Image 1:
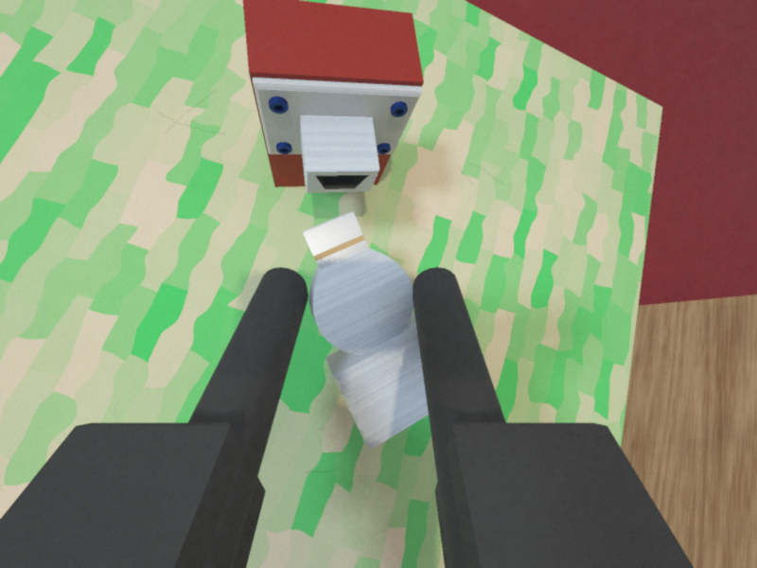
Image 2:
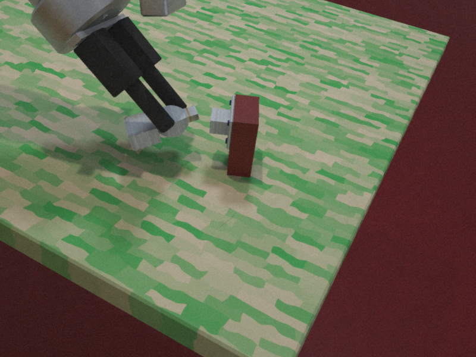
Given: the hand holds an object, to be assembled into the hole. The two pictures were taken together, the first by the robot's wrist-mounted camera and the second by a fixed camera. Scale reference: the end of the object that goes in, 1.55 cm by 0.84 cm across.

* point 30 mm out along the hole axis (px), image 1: (352, 276)
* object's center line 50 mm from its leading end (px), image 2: (146, 128)
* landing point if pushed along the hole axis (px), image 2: (211, 114)
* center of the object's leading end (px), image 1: (326, 222)

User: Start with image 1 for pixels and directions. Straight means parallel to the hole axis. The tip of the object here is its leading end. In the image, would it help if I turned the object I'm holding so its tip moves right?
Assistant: Yes

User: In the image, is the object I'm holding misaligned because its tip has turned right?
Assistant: No
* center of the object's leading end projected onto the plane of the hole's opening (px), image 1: (321, 179)
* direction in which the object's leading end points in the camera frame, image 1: [-0.38, -0.90, -0.20]
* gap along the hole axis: 13.5 mm

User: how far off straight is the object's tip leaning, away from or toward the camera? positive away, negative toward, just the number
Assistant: -18°

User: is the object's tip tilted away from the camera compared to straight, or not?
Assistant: no

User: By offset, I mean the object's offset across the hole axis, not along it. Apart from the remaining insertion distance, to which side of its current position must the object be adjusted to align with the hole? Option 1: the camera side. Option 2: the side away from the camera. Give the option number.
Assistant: 2

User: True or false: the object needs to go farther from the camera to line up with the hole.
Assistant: True
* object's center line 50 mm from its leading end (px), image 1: (389, 366)

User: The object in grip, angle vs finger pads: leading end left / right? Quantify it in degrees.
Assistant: left, 22°
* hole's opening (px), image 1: (341, 182)
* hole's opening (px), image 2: (210, 120)
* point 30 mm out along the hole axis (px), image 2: (178, 116)
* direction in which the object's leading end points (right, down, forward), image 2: [0.94, -0.31, 0.11]
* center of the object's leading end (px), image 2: (197, 113)
